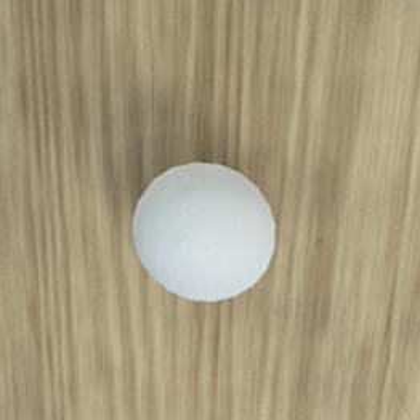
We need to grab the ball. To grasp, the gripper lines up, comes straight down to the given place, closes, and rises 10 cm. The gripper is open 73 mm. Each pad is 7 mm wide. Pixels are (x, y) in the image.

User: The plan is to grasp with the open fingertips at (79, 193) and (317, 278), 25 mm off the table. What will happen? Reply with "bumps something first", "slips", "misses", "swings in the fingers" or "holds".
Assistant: holds
